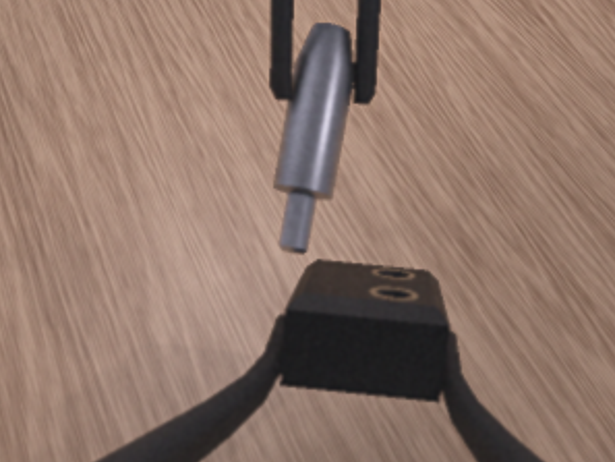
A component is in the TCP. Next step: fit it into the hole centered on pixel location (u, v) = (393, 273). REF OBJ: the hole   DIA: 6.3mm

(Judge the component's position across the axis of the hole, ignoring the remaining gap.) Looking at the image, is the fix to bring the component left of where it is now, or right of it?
The fix is to bring it right.

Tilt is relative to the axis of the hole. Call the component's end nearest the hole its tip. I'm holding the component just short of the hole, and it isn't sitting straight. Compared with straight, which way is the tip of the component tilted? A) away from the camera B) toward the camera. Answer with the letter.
B

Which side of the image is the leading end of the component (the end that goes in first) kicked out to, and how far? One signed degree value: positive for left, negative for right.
5°

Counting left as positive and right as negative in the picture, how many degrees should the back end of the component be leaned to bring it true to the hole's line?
5°

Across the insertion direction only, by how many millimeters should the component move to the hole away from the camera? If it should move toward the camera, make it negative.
+5.3 mm

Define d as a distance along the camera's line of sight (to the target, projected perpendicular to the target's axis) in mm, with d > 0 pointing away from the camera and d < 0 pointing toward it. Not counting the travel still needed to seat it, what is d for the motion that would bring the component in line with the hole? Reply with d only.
5.3

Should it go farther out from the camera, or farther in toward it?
Farther out from the camera, 5.3 mm.
